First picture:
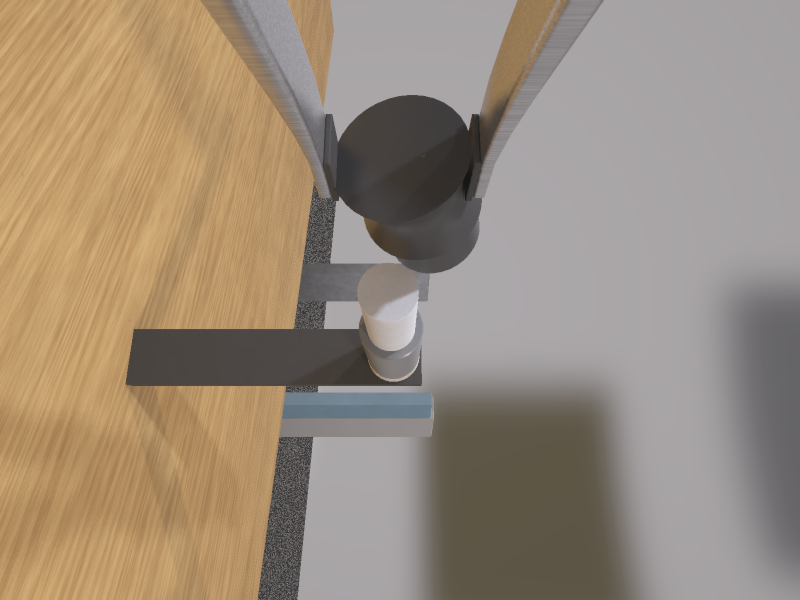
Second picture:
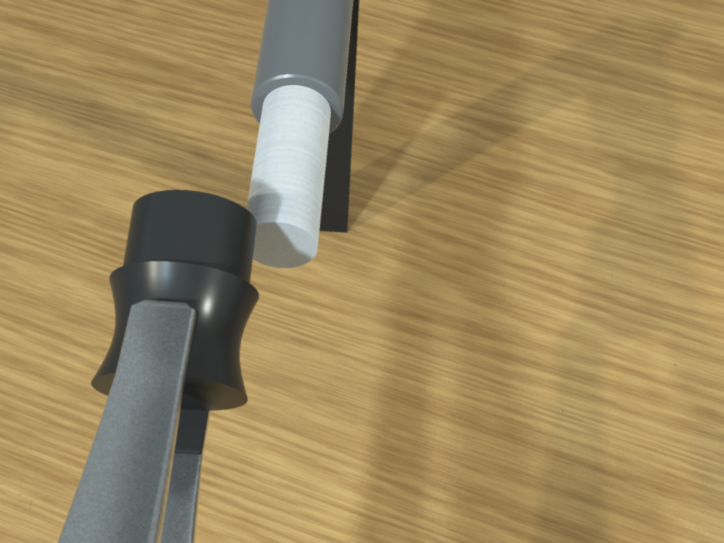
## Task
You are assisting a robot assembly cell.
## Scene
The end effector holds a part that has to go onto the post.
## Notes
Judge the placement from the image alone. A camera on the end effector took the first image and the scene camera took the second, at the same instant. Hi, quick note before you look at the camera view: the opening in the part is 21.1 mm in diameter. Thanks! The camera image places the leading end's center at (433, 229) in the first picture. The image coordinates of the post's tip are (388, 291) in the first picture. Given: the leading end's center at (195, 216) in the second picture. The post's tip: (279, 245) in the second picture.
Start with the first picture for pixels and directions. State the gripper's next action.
Tilt the part's rear end 14 deg right, pivoting on its leading end. Move the part 13.5 mm left and 20.2 mm to the near side. Then push it straight on.
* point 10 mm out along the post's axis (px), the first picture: (387, 281)
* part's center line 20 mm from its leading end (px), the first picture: (420, 201)
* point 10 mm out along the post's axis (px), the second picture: (275, 277)
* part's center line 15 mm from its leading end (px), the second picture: (187, 274)
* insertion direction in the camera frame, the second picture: [0.05, -0.81, 0.58]
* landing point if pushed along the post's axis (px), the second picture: (197, 205)
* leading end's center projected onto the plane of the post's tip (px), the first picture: (432, 234)
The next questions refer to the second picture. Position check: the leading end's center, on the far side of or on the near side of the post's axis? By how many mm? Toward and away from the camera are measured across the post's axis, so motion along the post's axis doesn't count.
11.1 mm to the near side
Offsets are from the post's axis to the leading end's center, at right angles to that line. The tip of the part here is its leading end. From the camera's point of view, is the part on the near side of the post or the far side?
The near side.
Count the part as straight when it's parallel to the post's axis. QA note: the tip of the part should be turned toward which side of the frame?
Right
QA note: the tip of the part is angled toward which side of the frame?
Left
